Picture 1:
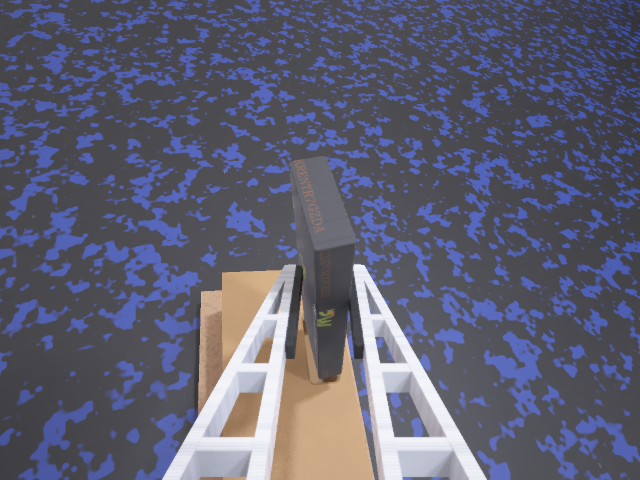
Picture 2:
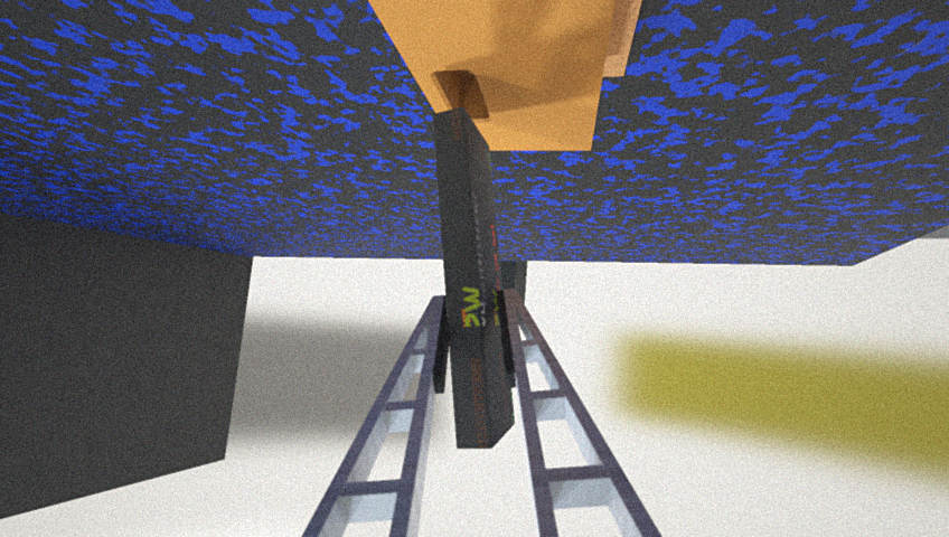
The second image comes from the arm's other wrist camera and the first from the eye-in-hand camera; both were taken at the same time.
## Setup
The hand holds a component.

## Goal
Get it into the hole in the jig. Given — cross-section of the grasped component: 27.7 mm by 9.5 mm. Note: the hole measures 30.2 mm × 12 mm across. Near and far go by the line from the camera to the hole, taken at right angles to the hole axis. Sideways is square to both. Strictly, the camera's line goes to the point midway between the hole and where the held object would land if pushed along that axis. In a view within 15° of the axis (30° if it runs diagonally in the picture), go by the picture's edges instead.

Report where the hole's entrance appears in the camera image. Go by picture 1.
(319, 347)
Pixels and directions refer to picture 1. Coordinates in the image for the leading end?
(322, 343)
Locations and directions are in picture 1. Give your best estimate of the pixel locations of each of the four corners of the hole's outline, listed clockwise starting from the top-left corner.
(302, 317), (327, 315), (339, 380), (311, 383)
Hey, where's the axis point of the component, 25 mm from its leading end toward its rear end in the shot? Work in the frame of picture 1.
(321, 317)
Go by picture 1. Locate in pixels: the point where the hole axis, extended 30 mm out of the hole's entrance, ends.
(332, 316)
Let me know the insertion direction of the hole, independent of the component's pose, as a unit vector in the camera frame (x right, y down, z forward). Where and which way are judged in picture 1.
[-0.17, 0.60, 0.78]
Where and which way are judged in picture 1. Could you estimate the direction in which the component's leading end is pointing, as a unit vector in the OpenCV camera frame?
[0.00, 0.58, 0.82]
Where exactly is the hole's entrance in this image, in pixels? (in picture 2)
(464, 99)
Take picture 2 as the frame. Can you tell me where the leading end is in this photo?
(463, 131)
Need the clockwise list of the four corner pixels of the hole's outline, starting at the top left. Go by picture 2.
(432, 73), (472, 71), (490, 121), (457, 121)
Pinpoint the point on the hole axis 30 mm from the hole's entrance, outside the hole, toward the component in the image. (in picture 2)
(455, 191)
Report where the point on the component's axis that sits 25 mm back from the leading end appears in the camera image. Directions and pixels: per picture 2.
(469, 210)
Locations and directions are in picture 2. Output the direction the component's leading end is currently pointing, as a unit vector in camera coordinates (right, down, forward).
[-0.08, -0.98, 0.16]
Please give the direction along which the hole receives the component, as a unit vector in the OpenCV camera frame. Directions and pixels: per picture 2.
[0.08, -0.99, 0.11]
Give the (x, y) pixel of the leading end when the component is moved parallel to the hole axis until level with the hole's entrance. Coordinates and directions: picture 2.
(466, 94)
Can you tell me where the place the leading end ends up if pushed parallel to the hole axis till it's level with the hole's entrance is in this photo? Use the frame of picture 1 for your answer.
(317, 355)
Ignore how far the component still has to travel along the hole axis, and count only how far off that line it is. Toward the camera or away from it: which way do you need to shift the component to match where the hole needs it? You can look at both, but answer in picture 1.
Away
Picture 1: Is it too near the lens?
Yes
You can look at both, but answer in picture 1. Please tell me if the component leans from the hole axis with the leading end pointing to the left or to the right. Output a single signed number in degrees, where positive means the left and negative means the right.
-8
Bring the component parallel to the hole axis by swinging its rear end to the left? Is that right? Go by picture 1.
no
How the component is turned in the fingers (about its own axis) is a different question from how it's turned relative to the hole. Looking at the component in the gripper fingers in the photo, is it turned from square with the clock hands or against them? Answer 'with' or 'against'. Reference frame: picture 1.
against
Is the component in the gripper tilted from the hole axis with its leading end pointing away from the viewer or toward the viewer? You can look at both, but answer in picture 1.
away
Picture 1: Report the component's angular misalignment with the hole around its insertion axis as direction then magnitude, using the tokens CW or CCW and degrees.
CCW 5
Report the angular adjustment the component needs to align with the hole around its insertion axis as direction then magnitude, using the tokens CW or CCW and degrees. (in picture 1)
CW 5
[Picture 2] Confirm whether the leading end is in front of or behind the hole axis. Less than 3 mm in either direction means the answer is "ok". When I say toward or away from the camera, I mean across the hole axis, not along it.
in front
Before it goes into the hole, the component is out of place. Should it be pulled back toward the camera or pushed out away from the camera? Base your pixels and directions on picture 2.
Pushed out
